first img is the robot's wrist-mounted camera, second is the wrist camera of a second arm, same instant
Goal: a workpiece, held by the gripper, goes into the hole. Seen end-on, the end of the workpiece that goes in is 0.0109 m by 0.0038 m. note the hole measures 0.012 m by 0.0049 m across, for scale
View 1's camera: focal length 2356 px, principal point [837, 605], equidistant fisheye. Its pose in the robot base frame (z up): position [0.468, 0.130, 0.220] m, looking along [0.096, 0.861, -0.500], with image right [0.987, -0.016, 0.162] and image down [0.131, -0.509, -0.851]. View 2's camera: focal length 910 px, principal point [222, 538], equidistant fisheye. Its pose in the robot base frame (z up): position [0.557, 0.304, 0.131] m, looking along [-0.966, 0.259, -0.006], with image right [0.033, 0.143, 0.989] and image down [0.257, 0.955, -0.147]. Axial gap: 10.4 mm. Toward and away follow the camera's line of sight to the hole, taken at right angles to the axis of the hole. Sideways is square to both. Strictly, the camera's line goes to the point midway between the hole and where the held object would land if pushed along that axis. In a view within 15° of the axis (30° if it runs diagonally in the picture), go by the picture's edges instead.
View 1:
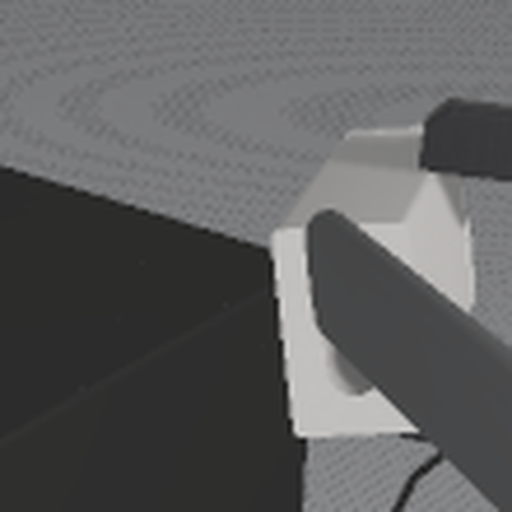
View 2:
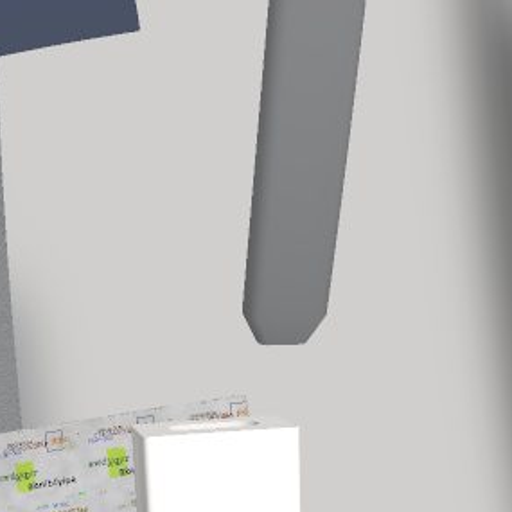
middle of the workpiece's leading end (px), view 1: [320, 263]
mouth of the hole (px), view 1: [350, 331]
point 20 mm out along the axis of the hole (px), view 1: [311, 407]
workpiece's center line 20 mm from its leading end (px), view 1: [385, 322]
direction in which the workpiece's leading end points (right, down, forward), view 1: [-0.44, -0.35, 0.82]
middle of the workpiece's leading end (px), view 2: [281, 340]
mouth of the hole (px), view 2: [212, 425]
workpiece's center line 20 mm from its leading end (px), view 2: [297, 192]
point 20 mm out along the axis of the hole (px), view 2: [206, 267]
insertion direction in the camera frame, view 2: [0.04, 0.97, 0.26]
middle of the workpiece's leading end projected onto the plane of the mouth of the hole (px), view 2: [283, 421]
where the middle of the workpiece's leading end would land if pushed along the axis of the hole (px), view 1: [340, 230]

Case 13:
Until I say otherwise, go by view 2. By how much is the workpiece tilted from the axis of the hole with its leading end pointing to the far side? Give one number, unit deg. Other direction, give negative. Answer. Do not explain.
+23.8

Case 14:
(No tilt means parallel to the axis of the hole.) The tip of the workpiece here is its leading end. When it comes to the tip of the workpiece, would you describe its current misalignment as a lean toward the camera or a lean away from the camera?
Away

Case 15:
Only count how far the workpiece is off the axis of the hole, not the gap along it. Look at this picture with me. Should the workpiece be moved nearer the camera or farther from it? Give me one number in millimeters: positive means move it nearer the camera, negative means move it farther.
+2 mm

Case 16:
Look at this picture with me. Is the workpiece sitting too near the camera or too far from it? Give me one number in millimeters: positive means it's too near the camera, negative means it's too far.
-2 mm

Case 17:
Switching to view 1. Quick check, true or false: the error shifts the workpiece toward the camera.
True
